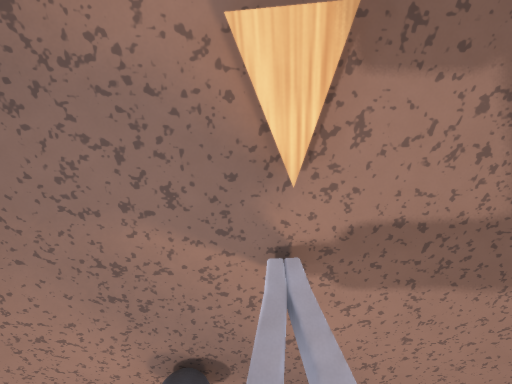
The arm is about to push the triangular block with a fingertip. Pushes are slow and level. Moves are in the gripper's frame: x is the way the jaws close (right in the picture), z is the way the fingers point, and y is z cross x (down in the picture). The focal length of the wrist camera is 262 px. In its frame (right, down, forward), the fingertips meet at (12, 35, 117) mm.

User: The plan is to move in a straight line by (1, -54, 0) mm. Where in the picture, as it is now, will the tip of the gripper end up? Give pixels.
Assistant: (289, 158)

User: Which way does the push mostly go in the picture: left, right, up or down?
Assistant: up

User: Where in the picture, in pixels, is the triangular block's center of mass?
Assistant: (289, 77)

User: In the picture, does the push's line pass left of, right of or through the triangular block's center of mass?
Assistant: Through it

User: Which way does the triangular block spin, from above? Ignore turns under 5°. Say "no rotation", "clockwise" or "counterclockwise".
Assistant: no rotation

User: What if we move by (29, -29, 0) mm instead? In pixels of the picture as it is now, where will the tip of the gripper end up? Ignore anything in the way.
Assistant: (359, 215)
